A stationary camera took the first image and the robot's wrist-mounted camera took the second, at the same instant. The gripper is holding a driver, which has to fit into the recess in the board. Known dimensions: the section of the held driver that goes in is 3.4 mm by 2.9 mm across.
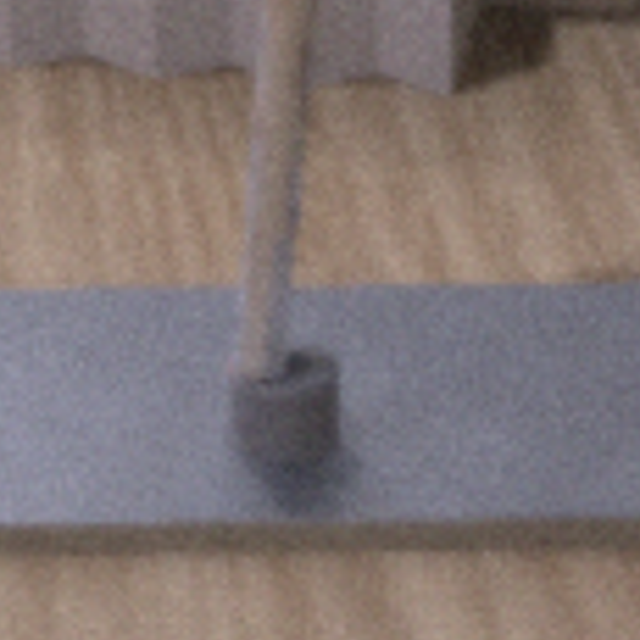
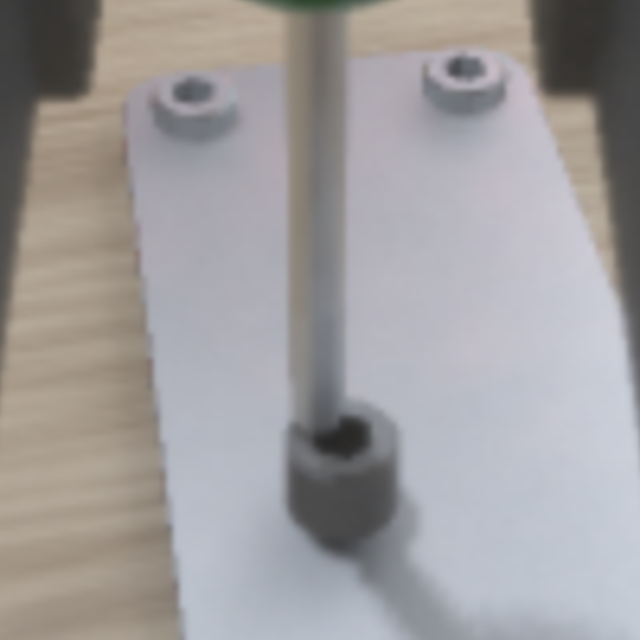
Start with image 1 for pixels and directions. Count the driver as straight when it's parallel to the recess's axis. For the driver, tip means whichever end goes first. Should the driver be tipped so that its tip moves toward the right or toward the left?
Its tip should move toward the right.
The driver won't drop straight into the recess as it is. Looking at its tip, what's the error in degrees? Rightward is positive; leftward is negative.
-5°
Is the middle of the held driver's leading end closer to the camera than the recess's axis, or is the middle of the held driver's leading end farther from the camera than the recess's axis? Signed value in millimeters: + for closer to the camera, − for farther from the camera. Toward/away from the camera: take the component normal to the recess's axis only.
1
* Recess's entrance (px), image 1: (284, 363)
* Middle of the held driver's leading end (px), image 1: (259, 369)
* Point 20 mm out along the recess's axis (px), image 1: (281, 70)
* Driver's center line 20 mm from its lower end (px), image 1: (284, 77)
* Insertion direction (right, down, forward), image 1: [0.02, 0.96, 0.28]
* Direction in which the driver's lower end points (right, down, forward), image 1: [-0.06, 0.95, 0.30]
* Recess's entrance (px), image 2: (342, 435)
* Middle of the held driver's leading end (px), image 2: (317, 415)
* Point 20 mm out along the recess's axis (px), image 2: (344, 169)
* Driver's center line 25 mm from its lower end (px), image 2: (316, 103)
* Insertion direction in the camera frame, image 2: [0.00, 0.89, 0.46]
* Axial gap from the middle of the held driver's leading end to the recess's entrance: 0 mm
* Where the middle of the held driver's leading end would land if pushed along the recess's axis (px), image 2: (317, 418)
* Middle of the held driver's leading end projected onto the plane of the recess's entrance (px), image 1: (259, 373)
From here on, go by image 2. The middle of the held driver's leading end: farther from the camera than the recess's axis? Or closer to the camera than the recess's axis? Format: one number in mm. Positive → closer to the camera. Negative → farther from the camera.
-1
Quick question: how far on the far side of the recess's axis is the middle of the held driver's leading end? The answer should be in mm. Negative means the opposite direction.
1
